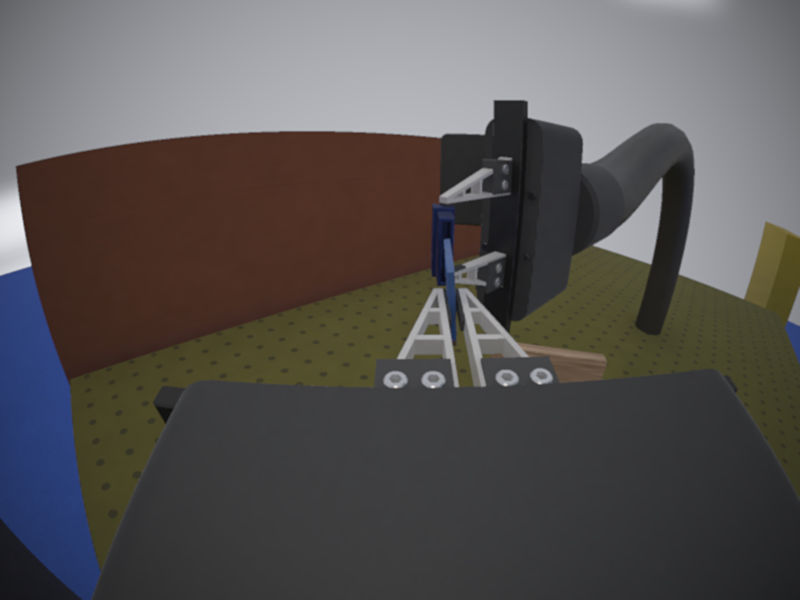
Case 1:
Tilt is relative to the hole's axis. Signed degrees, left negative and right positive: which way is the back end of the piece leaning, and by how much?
-3°
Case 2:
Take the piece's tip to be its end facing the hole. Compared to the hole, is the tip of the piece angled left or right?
Right.
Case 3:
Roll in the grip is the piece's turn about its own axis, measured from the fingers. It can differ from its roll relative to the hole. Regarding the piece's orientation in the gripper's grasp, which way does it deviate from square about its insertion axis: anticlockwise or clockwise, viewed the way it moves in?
Anticlockwise
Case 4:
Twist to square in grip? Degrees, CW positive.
+5°
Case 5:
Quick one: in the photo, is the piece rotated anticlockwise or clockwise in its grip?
It's rotated anticlockwise in its grip.
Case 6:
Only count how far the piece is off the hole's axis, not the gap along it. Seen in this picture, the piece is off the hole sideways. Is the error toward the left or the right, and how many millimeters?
Toward the left, 0.9 mm
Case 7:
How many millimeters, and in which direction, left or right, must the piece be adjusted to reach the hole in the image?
0.9 mm, right
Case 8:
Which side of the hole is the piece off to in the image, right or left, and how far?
Left, 0.9 mm
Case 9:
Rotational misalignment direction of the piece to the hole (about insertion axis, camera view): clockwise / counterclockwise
counterclockwise
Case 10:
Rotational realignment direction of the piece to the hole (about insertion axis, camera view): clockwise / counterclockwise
clockwise
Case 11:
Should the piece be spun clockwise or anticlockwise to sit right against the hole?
clockwise
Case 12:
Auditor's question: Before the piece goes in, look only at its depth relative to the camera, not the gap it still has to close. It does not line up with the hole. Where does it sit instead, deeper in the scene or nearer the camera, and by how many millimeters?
Deeper in the scene, 2.7 mm
